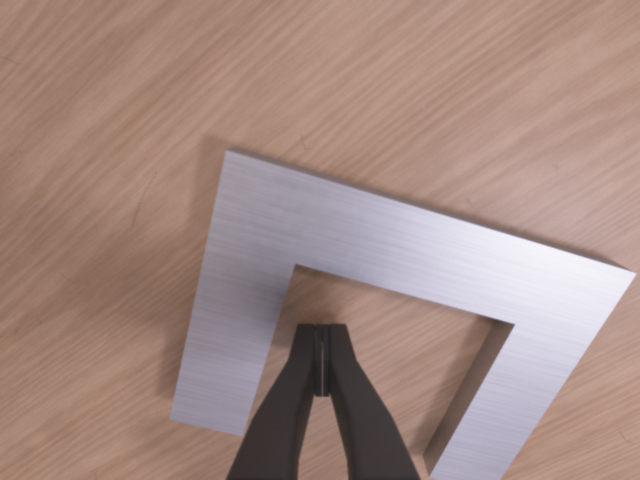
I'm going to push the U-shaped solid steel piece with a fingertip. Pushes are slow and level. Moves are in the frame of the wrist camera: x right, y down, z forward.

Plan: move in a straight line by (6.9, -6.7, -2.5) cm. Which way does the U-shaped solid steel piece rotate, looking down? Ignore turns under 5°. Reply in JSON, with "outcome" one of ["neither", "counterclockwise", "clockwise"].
{"outcome": "clockwise"}
